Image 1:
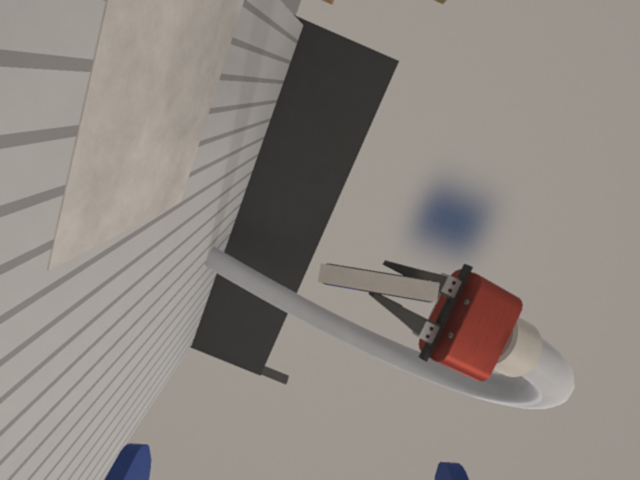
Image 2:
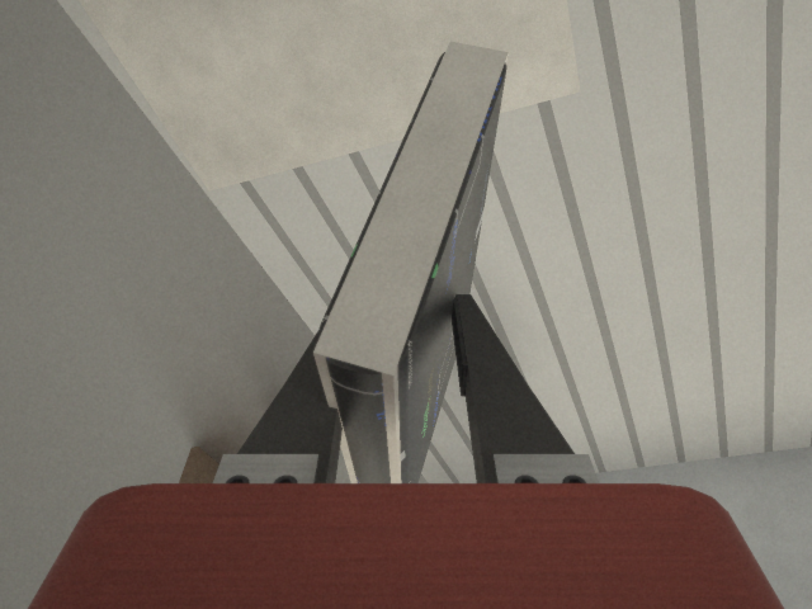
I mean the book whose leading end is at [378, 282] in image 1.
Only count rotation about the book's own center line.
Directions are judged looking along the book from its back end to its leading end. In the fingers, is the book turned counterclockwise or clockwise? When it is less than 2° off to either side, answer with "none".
Clockwise

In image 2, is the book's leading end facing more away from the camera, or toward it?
Away
